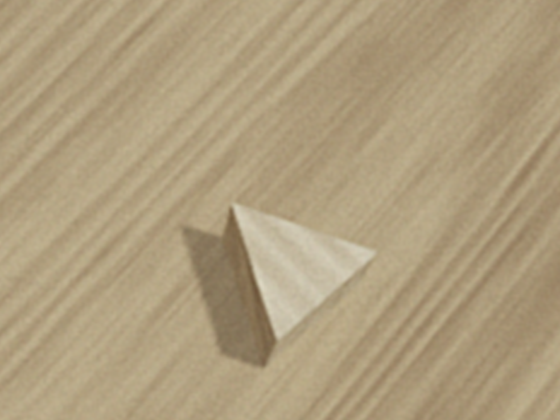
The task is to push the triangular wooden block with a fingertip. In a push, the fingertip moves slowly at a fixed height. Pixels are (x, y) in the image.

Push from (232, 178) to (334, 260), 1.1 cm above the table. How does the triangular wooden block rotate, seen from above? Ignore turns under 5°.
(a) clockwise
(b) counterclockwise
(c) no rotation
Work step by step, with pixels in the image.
In the image, it goes mostly right.
The center of mass is at (288, 280).
The push's line passes above the center of mass.
Pushing right, above the center of mass, turns it clockwise.
Answer: a
